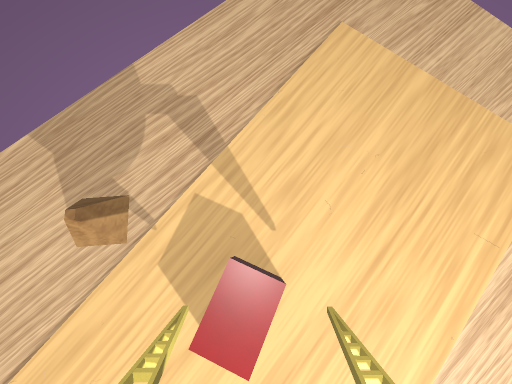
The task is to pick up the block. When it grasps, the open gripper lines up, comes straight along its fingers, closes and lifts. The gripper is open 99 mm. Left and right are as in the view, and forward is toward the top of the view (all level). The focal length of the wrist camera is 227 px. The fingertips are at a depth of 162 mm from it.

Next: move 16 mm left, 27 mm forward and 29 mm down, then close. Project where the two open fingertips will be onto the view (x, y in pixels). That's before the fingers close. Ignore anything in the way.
[181, 265] and [295, 265]

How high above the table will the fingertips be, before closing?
14 mm

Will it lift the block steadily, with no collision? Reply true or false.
true
